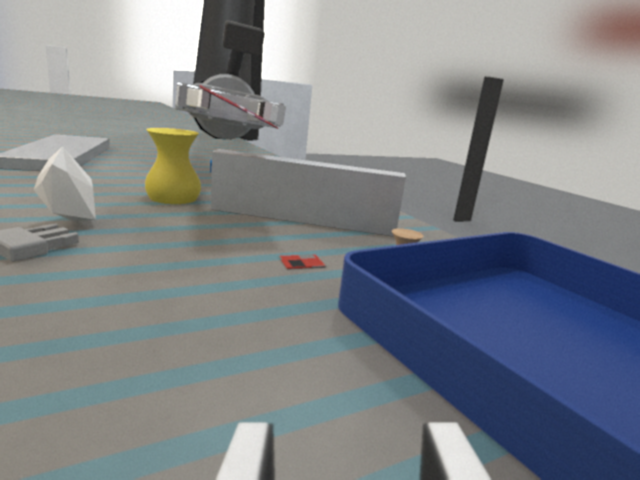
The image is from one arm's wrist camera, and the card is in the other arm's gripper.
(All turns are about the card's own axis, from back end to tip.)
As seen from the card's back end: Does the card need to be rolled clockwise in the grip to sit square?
yes
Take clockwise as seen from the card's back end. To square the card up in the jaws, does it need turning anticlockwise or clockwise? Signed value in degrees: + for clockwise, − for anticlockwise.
17
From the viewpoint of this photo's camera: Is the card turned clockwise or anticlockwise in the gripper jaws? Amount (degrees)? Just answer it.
17 degrees clockwise
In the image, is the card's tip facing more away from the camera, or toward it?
toward
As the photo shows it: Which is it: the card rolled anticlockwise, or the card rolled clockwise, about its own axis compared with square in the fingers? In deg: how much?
17 degrees clockwise
